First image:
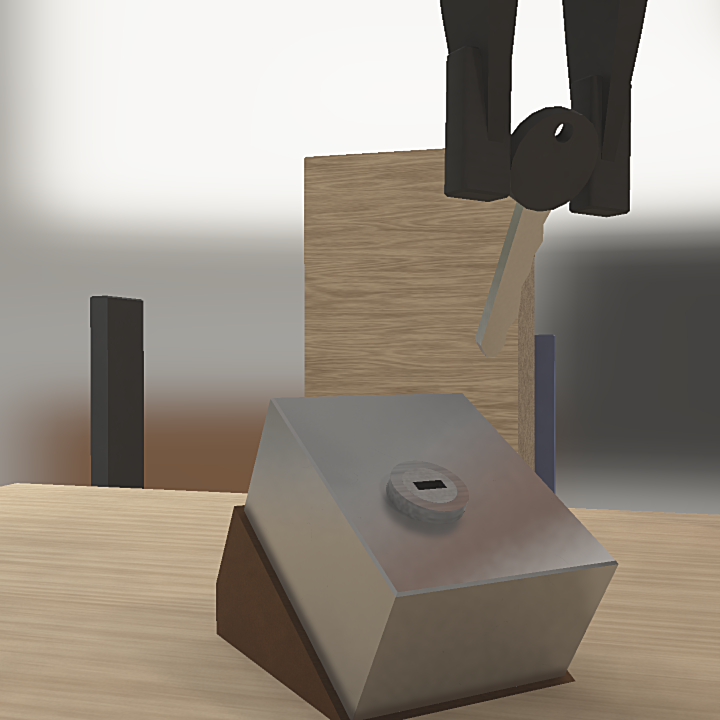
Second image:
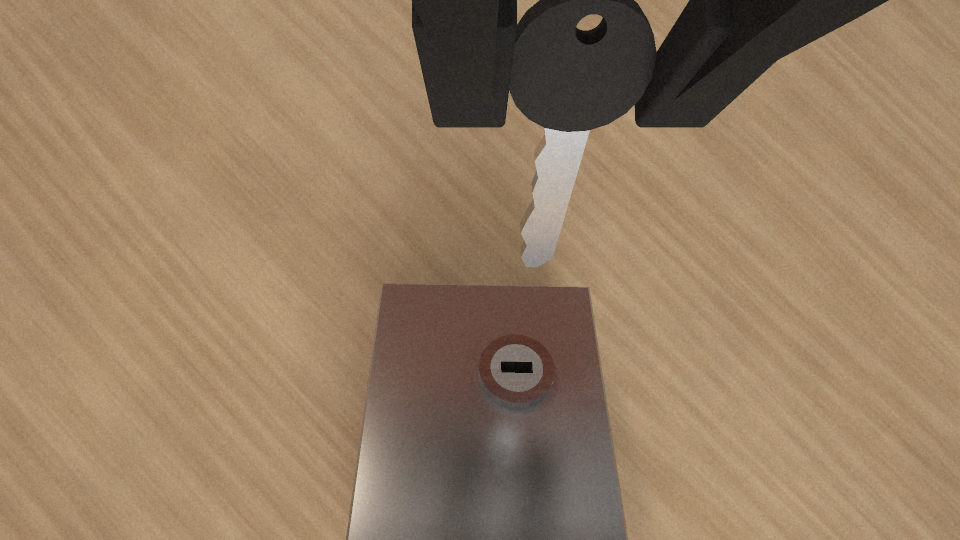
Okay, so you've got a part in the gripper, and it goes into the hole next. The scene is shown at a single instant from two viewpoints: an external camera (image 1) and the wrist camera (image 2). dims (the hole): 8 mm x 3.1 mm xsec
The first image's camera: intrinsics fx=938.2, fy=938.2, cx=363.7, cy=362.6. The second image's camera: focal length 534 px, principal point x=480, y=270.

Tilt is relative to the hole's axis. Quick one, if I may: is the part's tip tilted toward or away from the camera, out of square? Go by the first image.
Away
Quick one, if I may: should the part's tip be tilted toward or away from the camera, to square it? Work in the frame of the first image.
Toward
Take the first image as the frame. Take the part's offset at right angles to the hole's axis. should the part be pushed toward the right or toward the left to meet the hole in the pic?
toward the left
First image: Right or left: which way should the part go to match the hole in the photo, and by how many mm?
Left, 2.6 mm
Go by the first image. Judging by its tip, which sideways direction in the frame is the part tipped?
Right
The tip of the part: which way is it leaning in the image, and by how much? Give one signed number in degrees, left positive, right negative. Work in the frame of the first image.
-2°
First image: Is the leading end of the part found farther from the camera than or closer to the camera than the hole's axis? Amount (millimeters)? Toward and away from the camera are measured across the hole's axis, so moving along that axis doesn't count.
2.8 mm closer
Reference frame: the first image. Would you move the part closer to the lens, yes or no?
No
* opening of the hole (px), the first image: x=429, y=485
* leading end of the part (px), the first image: x=488, y=353
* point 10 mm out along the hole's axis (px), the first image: x=441, y=450
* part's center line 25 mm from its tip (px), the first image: x=521, y=247
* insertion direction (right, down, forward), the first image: [-0.25, 0.86, 0.45]
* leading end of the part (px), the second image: x=531, y=262
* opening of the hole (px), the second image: x=516, y=367
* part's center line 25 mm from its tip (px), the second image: x=554, y=167
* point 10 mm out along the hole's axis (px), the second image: x=520, y=347
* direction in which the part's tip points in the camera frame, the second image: [-0.08, 0.61, 0.79]
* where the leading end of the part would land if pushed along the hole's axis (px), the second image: x=515, y=354
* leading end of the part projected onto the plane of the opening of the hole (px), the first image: x=438, y=495
